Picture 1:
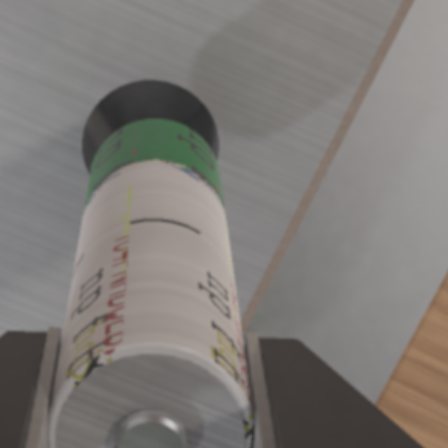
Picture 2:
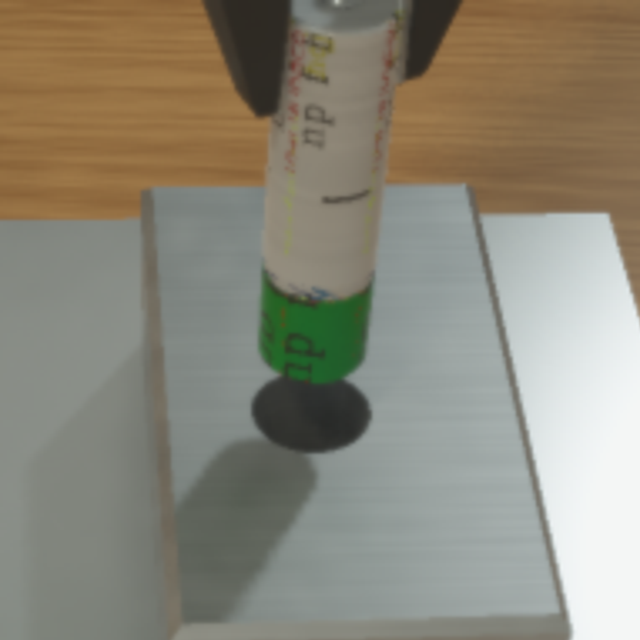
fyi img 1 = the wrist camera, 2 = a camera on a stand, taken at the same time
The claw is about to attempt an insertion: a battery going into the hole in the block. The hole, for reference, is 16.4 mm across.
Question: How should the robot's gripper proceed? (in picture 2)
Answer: It's lined up and straight, so guide it straight in.
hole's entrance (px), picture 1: (150, 145)
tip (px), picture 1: (155, 179)
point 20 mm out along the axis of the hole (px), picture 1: (148, 209)
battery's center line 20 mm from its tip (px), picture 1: (153, 255)
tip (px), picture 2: (312, 348)
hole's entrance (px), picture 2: (311, 411)
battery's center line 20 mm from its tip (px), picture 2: (322, 222)
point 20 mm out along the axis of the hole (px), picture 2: (321, 293)
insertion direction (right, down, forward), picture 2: [-0.04, 0.60, 0.80]
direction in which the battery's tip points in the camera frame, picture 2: [-0.04, 0.60, 0.80]
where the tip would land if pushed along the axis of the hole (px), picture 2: (307, 412)
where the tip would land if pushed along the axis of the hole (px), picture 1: (155, 146)
